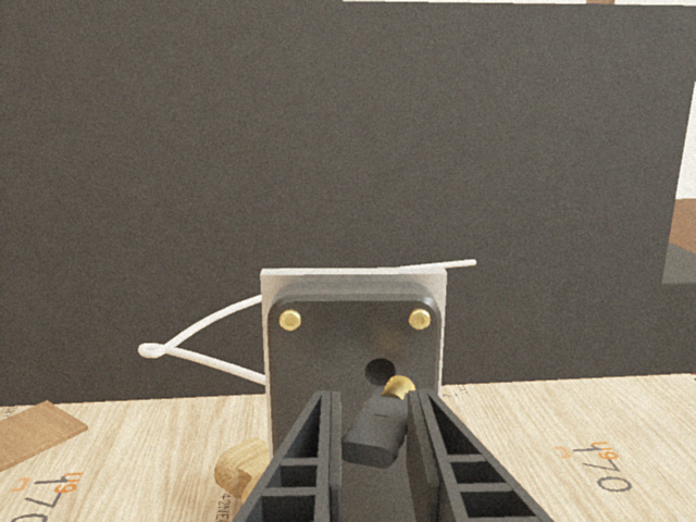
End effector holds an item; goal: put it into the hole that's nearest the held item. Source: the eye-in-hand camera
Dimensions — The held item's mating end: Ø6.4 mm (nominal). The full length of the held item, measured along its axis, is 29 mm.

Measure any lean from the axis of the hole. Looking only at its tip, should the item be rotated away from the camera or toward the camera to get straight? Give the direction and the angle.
Toward the camera, 7.2°
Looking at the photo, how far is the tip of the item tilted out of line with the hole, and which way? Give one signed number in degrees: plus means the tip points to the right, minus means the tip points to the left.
17.8°
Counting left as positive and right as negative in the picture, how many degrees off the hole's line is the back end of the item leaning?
17.8°
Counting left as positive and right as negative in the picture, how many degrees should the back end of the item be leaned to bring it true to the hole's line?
-17.8°
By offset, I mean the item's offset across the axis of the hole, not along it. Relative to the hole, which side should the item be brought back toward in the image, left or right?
Left
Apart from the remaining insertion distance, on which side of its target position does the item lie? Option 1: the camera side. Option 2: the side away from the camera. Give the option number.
2
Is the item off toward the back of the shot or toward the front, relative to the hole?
Toward the back
